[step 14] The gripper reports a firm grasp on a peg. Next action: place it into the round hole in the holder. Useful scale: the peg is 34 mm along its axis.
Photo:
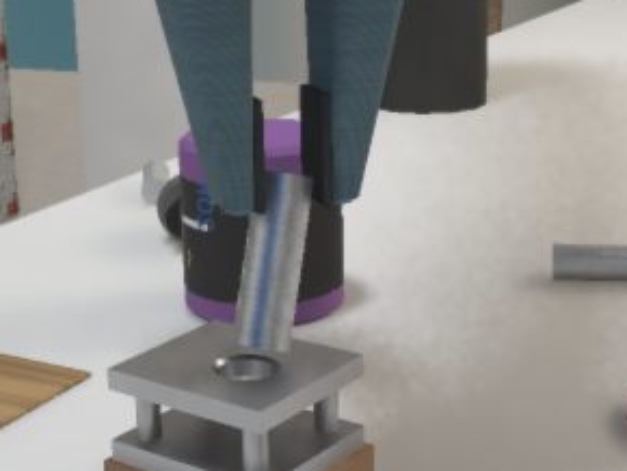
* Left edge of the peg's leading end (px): [232, 342]
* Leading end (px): [260, 346]
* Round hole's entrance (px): [246, 366]
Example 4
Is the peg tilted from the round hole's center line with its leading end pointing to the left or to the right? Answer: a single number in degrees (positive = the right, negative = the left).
-10.0
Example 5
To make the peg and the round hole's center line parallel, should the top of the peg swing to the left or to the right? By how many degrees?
10.0° left
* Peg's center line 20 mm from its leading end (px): [274, 245]
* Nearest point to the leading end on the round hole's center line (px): [245, 349]
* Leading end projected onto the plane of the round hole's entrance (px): [261, 363]
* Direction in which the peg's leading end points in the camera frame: [-0.14, 0.99, -0.01]
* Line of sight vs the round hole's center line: 68.5°
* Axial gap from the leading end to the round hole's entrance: 4 mm
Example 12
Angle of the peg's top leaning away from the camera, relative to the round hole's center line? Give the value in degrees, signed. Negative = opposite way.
+15.0
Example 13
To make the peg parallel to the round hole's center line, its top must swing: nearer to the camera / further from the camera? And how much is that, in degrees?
15.0° nearer
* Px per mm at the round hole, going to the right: 5.1
